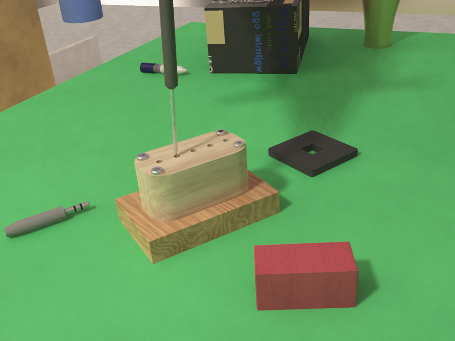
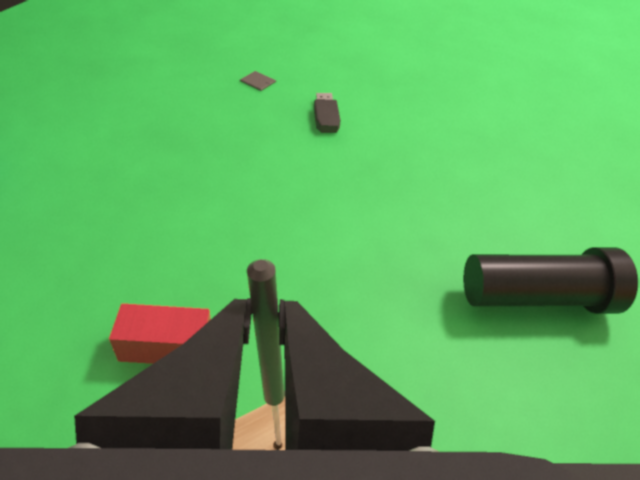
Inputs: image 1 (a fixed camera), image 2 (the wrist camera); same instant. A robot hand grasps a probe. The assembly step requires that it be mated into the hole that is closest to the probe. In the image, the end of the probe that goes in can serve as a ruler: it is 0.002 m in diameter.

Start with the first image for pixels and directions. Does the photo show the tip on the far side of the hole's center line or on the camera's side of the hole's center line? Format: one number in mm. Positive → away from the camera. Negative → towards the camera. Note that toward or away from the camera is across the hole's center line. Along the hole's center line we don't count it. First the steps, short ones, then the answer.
The first image: tip at (176, 155), hole at (177, 155)
The second image: tip at (279, 445), hole at (277, 444)
Let g be the gap along the axis, d the offset away from the first image's camera, and s the offset to the right in the first image
s ≈ -0.4 mm
In the first image it looks 0.2 mm out along the axis: 0.89 g + 0.45 d = 0.2
In the second image it looks -0.1 mm out along the axis: 0.36 g - 0.92 d - 0.13 s = -0.1
Solving: g = 0.1 mm, d = 0.2 mm
=> 0.2
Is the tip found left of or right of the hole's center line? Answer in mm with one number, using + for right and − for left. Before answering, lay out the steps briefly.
Tip at (176, 155), hole at (177, 155)
Gap along the axis ≈ 0.2 mm
Pushed straight in, it lands at (176, 155)
Its miss has a component of 0.9 px left
Scale that way ≈ 2.06 px/mm
Offset = 0.9 / 2.06 = 0.4 mm
=> -0.4
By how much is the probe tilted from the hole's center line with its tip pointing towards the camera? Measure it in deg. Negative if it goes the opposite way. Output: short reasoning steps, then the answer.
If it were straight, the probe would be seen about 64° from end-on
It's seen about 63° from end-on
Its upper end leans 64 - 63 = 1° towards the camera, so its tip points away from the camera
=> -1
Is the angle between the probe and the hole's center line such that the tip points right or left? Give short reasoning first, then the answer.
Tip at (176, 155)
50 mm back along its center line: (169, 54)
If it were straight, that would be at (162, 54)
The difference has a component of 6.7 px right
At about 2.28 px/mm, that's 6.7 / 2.28 = 2.9 mm
Its upper end leans asin(2.9 / 50) = 3° that way, so its tip points left
=> Left
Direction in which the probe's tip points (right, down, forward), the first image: [0.01, 0.88, 0.48]
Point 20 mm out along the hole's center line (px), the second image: (278, 419)
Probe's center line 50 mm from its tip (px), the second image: (271, 371)
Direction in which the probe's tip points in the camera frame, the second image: [-0.01, 0.68, 0.73]
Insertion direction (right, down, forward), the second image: [-0.07, 0.68, 0.73]
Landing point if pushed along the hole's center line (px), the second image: (279, 445)
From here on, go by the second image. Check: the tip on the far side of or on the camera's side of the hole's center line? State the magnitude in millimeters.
Camera's side, 0.2 mm
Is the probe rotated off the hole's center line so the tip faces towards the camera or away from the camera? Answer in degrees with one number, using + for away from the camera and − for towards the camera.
0
